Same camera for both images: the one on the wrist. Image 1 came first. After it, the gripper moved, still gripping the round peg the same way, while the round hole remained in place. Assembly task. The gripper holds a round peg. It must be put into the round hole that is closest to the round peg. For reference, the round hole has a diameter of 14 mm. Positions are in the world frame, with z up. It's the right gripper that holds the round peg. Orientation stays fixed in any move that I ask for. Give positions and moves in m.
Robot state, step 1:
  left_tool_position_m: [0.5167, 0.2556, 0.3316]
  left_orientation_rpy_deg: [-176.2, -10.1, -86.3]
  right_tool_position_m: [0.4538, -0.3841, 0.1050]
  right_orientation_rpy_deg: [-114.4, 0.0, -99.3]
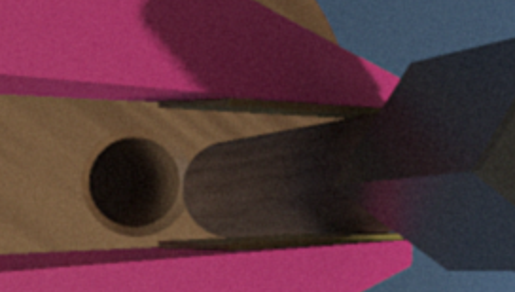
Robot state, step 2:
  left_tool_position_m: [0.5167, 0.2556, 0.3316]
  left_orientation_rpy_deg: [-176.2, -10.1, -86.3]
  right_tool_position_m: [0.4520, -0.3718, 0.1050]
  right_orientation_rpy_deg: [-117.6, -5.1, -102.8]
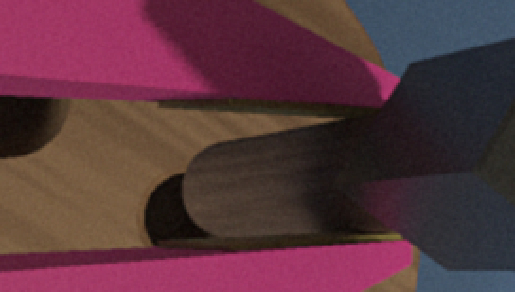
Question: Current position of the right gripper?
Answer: [0.4520, -0.3718, 0.1050]
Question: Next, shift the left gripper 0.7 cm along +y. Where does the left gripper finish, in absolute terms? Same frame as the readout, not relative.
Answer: [0.5167, 0.2626, 0.3316]
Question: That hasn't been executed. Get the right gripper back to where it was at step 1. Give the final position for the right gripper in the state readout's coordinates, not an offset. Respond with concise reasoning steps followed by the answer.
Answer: Now at [0.4520, -0.3718, 0.1050]
Move by [0.0018, -0.0123, 0.0000]
x: 0.4520 + 0.0018 = 0.4538
y: -0.3718 - 0.0123 = -0.3841
z: 0.1050 + 0.0000 = 0.1050
Answer: [0.4538, -0.3841, 0.1050]
